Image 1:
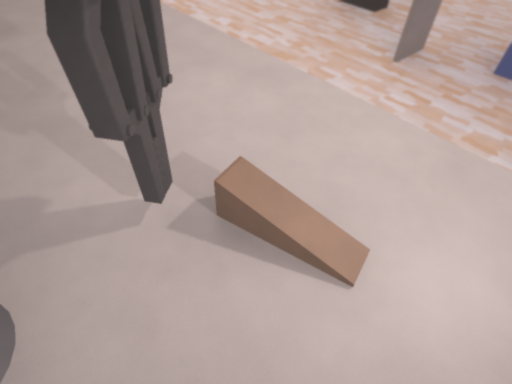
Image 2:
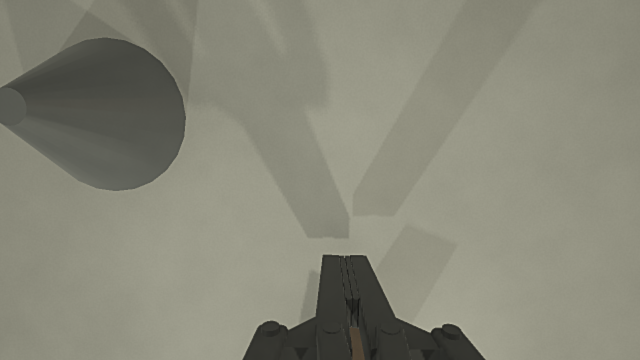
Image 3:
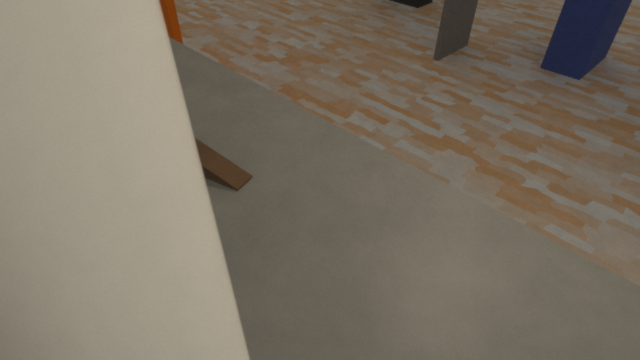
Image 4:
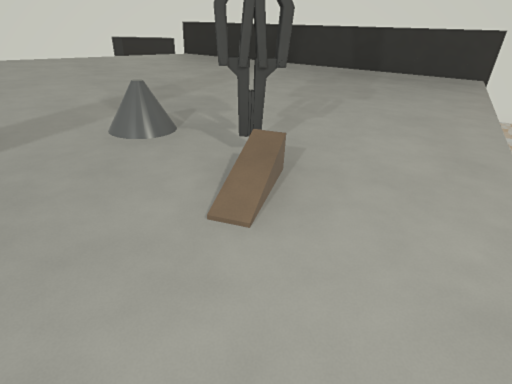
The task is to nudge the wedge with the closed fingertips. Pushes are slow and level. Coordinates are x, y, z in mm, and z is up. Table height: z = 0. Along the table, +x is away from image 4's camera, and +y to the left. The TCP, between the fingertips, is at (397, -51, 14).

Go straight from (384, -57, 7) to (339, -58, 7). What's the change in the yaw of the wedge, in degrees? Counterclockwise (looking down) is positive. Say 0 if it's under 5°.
0
